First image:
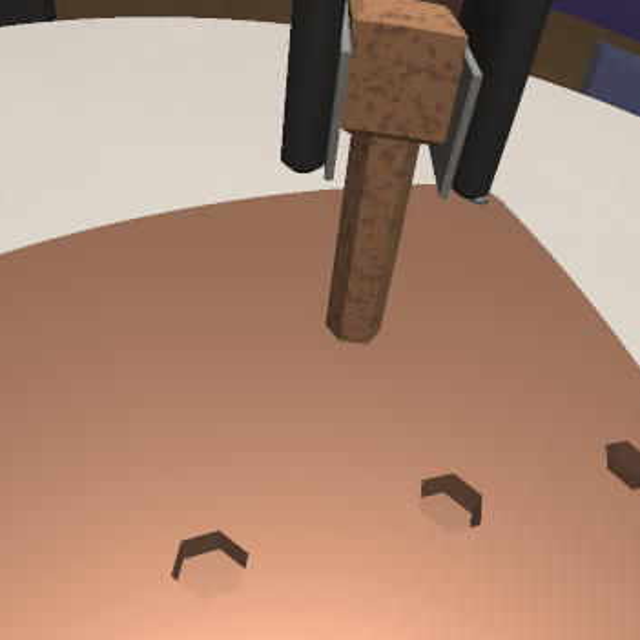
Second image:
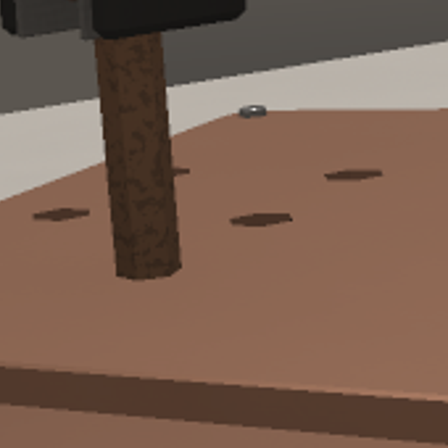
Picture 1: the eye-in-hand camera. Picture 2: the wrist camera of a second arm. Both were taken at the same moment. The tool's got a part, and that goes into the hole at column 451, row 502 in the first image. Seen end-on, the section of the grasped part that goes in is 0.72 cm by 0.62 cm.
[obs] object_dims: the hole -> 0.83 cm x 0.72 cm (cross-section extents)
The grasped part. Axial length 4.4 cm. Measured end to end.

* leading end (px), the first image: [352, 327]
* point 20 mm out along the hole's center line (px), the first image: [512, 385]
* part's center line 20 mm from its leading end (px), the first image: [375, 200]
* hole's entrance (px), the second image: [260, 219]
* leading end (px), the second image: [149, 272]
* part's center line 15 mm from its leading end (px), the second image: [136, 136]
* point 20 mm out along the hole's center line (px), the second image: [252, 52]
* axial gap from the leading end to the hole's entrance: 0.3 mm
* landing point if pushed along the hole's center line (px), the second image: [149, 274]
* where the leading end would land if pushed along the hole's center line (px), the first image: [352, 329]

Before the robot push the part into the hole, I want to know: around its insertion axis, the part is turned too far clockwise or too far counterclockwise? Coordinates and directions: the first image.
Too far clockwise

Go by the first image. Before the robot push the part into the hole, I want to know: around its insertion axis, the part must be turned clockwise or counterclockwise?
Counterclockwise

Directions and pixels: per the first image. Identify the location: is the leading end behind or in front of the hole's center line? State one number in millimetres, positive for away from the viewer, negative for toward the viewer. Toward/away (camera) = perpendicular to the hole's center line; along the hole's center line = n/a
22.4

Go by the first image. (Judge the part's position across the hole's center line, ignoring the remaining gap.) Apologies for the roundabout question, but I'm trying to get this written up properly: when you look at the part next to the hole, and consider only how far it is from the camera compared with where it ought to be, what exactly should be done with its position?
Move it closer to the camera

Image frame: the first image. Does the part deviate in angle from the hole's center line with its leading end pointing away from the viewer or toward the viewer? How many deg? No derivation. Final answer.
2° toward

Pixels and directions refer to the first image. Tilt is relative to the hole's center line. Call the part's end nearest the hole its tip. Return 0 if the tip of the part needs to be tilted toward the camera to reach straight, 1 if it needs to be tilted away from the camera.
1

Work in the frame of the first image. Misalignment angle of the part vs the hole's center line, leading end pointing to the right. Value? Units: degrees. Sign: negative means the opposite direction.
1

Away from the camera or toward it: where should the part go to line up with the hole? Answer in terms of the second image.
Away from it

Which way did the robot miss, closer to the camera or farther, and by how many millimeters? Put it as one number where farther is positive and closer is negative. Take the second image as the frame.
-25.5 mm
